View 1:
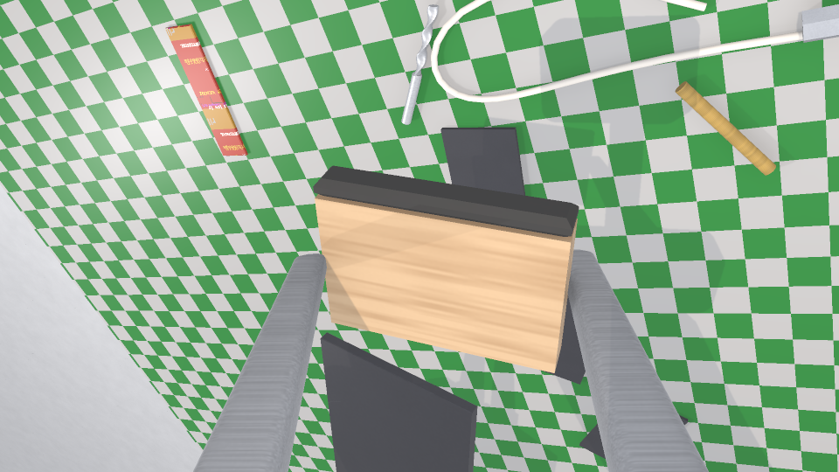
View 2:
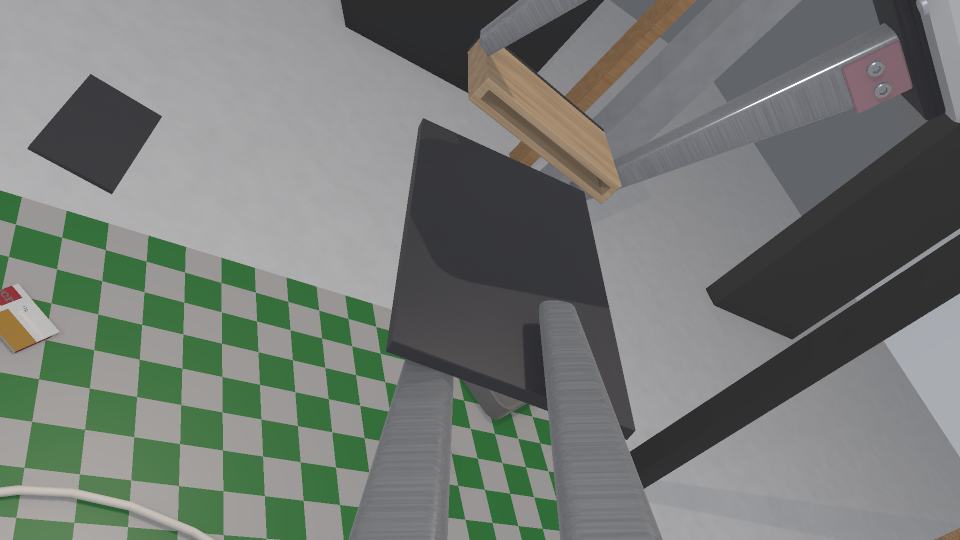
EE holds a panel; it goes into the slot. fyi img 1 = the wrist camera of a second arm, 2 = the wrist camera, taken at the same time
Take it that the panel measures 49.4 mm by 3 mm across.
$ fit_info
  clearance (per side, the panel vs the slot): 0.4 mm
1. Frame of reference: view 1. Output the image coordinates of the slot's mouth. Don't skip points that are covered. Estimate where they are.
[443, 335]
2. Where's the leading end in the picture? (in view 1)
[394, 369]
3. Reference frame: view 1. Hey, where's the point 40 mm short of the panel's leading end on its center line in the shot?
[397, 461]
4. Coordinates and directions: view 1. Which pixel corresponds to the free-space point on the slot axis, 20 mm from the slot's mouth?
[443, 392]
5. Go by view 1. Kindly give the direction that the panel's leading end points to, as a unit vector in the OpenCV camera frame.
[0.00, -0.81, -0.58]
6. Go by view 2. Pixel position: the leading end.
[503, 159]
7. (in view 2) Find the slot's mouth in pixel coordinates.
[548, 145]
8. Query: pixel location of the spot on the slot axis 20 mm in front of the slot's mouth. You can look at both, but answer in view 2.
[554, 178]
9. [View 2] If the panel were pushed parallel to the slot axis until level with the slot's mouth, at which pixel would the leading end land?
[500, 125]
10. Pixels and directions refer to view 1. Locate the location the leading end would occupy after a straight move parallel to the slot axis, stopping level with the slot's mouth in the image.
[390, 311]
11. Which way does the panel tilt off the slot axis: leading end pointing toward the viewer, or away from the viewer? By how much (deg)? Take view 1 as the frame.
toward, 0.4 deg
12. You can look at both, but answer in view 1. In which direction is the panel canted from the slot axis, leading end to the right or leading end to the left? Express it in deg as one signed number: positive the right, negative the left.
1.3
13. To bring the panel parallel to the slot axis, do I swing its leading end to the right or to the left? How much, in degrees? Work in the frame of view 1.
left, 1.3 deg
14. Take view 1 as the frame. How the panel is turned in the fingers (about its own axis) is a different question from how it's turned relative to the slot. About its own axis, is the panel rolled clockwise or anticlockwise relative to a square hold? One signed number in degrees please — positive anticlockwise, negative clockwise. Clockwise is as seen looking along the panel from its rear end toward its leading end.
-28.8
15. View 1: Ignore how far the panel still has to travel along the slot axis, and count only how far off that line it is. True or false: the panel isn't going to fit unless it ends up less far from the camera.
True
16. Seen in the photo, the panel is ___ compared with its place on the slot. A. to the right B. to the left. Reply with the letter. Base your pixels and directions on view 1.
B
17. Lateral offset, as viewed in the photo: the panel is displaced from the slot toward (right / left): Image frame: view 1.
Left
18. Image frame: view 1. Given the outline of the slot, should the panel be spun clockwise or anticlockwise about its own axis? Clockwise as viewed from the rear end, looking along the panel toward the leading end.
clockwise
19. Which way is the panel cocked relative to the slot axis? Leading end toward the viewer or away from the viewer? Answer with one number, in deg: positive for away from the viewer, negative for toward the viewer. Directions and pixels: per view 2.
1.1
